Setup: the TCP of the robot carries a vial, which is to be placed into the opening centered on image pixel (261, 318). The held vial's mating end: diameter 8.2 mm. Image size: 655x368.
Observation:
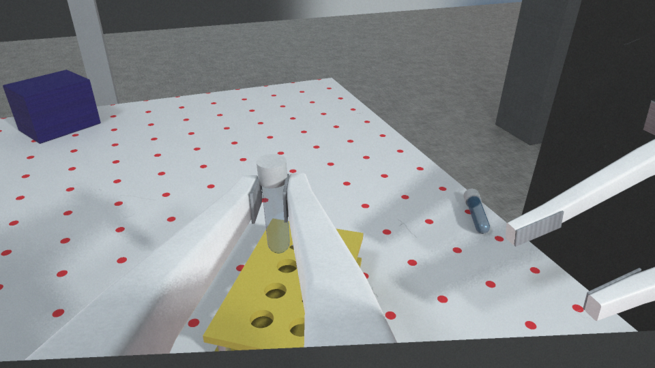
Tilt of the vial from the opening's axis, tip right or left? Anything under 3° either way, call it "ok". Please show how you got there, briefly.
Tip at [279, 250]
30 mm back along its center line: [273, 182]
If it were straight, that would be at [276, 182]
The difference has a component of 2.8 px left
At about 2.96 px/mm, that's 2.8 / 2.96 = 0.9 mm
Its top leans asin(0.9 / 30) = 2° that way, so its tip points right
Answer: ok
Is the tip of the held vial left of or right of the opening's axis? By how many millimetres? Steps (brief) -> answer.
Tip at [279, 250], opening at [261, 318]
Gap along the axis ≈ 36.5 mm
Pushed straight in, it lands at [282, 319]
Its miss has a component of 21.0 px right
Scale that way ≈ 2.44 px/mm
Offset = 21.0 / 2.44 = 8.6 mm
Answer: right, 8.6 mm
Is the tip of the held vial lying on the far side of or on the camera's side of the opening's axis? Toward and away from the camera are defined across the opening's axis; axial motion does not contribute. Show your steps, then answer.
Tip at [279, 250], opening at [261, 318]
Gap along the axis ≈ 36.5 mm
Pushed straight in, it lands at [282, 319]
Its miss has a component of 2.5 px towards the camera
Scale that way ≈ 1.84 px/mm
Offset = 2.5 / 1.84 = 1.4 mm
Answer: camera's side
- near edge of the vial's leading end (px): [279, 253]
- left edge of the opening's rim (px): [249, 320]
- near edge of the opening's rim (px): [262, 328]
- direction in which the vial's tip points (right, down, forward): [0.02, 0.85, 0.53]
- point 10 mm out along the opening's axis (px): [260, 301]
